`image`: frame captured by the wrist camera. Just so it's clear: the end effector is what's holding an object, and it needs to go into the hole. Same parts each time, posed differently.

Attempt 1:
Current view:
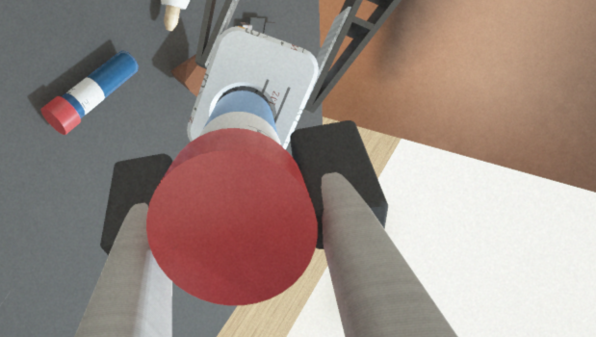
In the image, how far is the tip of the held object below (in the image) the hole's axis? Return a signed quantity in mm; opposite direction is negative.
-0.2

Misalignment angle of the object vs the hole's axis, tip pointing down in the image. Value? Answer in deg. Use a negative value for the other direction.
0
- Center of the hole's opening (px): [242, 115]
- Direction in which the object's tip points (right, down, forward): [0.12, -0.27, 0.95]

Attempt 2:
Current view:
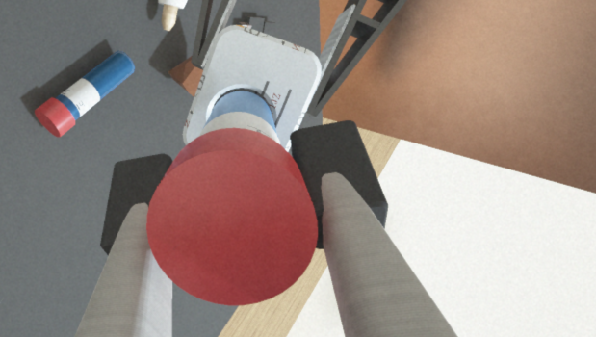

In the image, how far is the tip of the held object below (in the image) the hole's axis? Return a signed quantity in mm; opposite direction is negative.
0.1

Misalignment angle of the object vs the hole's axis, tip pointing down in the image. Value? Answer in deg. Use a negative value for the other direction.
0
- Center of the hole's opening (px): [241, 119]
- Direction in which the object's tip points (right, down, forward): [0.12, -0.27, 0.96]

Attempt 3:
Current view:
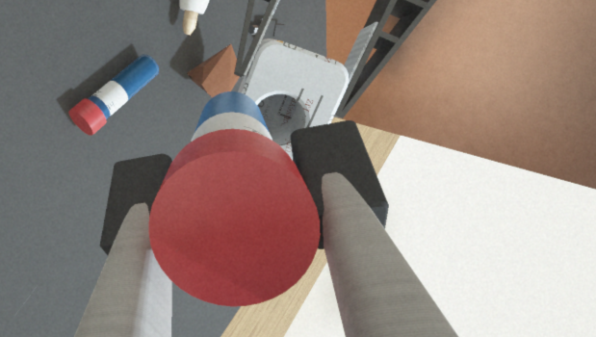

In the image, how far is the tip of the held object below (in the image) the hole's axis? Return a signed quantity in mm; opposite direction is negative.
-4.1

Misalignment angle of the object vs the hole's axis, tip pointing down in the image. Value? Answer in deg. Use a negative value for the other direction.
0
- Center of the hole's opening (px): [278, 121]
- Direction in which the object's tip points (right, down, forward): [0.07, -0.27, 0.96]

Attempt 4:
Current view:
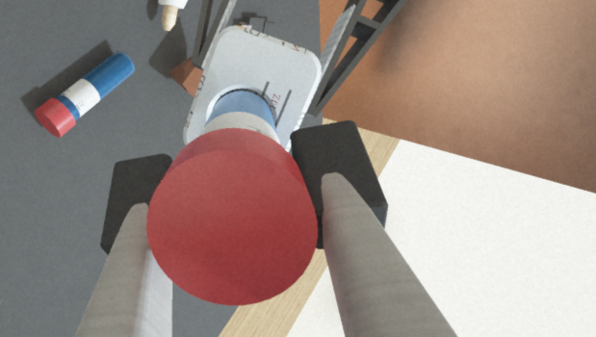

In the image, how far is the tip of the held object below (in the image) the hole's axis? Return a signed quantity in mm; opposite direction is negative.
0.0

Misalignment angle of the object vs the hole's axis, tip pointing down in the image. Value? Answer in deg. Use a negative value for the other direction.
0
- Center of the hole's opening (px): [241, 120]
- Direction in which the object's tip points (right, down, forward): [0.12, -0.27, 0.96]

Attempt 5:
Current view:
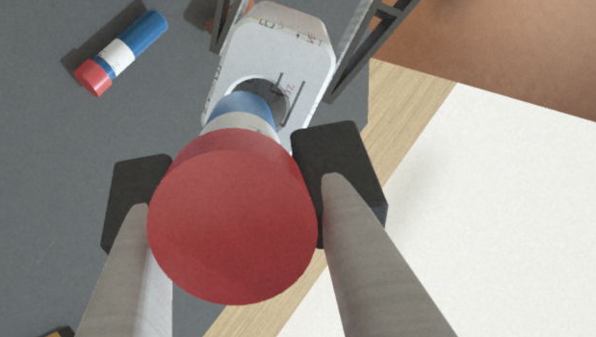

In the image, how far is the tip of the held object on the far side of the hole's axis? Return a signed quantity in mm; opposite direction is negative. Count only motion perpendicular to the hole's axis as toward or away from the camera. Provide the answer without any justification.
1.8

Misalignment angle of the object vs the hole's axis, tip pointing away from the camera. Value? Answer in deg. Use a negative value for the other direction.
11
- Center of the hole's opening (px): [255, 108]
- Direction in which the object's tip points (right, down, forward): [0.12, -0.27, 0.96]

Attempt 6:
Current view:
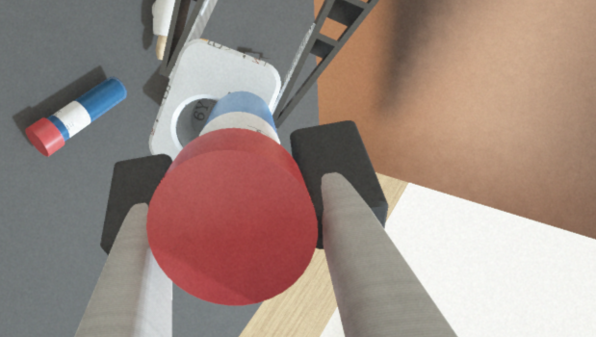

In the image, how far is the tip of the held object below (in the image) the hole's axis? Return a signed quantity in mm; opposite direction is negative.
-2.7

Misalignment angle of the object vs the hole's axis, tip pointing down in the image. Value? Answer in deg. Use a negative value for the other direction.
-6
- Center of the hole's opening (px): [204, 128]
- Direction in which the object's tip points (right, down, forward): [0.12, -0.27, 0.96]
